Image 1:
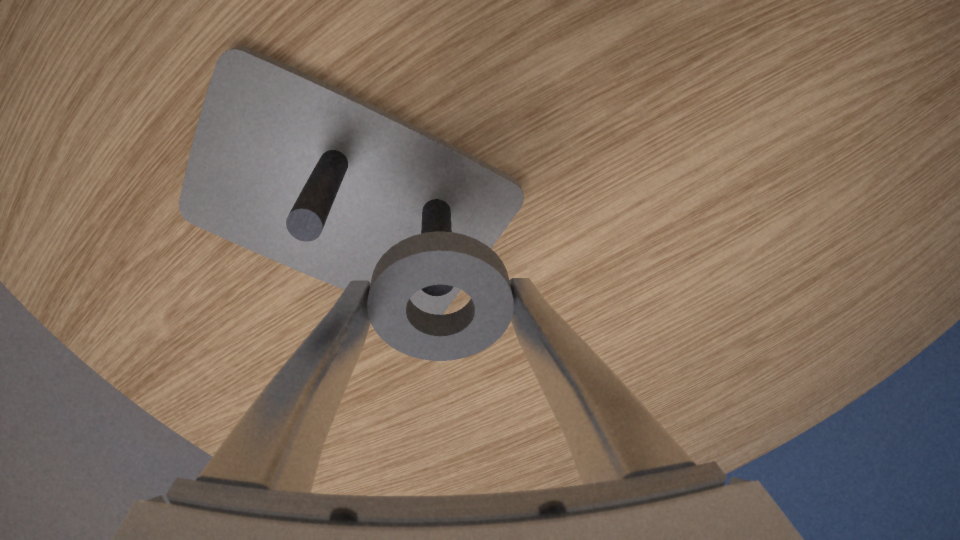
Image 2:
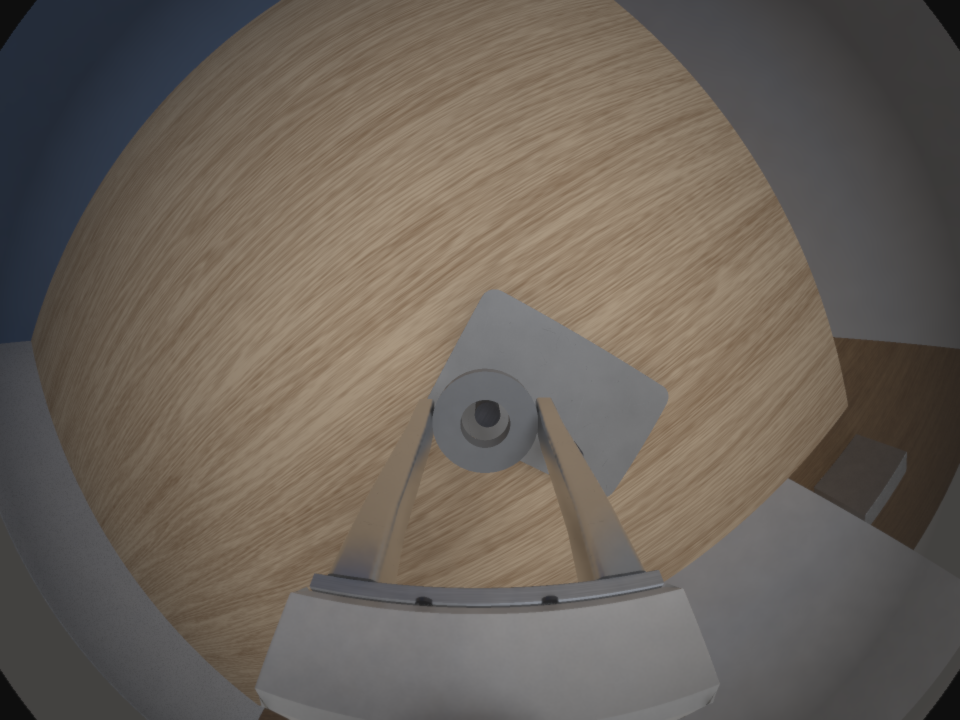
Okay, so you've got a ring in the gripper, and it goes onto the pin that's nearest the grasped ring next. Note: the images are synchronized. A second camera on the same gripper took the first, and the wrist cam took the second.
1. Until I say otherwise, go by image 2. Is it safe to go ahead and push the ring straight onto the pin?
Yes. It's lined up and straight, so guide it straight on.
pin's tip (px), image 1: [436, 282]
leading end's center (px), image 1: [440, 290]
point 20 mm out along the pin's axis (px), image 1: [437, 316]
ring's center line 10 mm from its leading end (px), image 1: [440, 307]
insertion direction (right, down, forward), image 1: [-0.08, -0.59, 0.81]
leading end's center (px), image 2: [485, 418]
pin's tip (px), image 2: [487, 415]
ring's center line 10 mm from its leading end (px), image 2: [485, 423]
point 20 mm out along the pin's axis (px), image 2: [487, 424]
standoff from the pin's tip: 5.4 mm
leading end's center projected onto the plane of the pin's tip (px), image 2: [485, 415]
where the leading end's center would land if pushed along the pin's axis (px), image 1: [440, 281]
